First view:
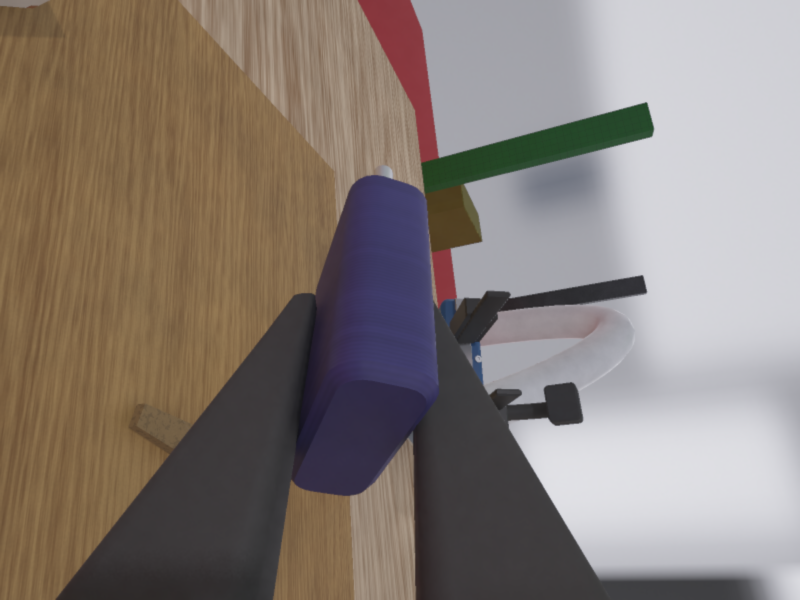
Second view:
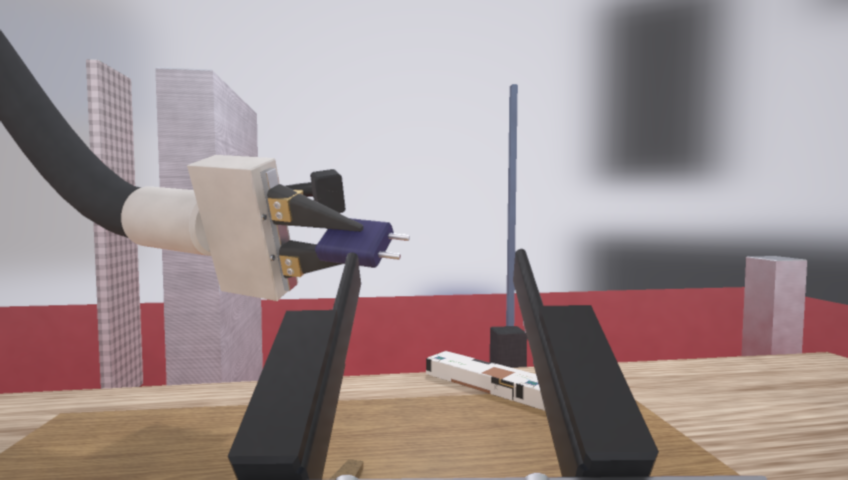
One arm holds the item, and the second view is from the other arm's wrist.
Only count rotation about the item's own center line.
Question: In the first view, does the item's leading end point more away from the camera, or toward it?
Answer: Away
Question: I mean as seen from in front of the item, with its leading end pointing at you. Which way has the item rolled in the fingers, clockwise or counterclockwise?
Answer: Counterclockwise
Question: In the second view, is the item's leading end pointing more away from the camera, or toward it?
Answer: Toward
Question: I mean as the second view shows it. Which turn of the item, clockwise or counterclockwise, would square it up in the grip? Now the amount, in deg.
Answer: Clockwise, 18°
